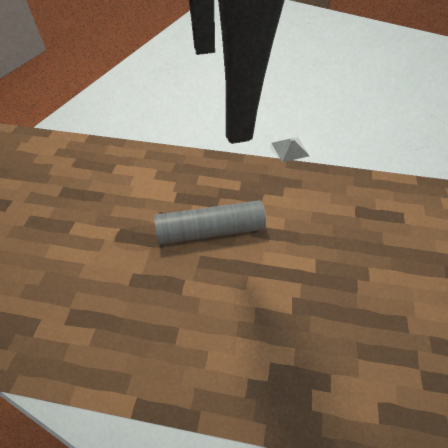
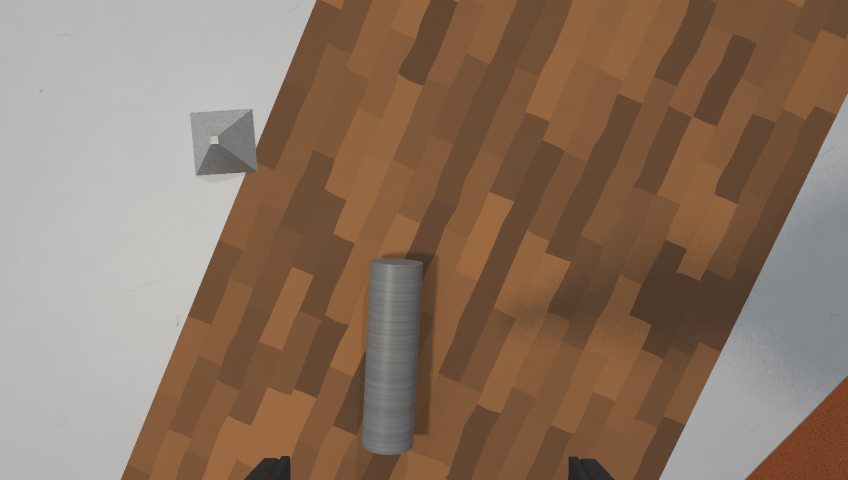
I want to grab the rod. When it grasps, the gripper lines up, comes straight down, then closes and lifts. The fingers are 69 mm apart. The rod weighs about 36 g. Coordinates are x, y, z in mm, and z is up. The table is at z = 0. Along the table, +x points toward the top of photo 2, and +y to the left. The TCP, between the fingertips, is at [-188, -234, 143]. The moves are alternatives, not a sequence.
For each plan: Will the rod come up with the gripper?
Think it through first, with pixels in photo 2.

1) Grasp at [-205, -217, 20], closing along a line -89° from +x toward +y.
Open fingertips: [314, 385] and [465, 384]
Their height above the table: 20 mm
Way in: clear.
The fingers overlap it by 4 mm from their tips.
They meet a corner or a slope.
That's too steep for friction to hold.
Answer: No

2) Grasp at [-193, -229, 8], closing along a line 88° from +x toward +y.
Open fingertips: [344, 349] and [489, 354]
Their height above the table: 8 mm
Way in: clear.
The fingers overlap it by 16 mm from their tips.
Width at the pads: 23 mm
Once gripped, the pads press on it head-on.
Weight: about 36 g
Center of mass: [392, 353], 0 mm horizontally from the middle of where it's gripped
The pads can hold that.
Answer: Yes
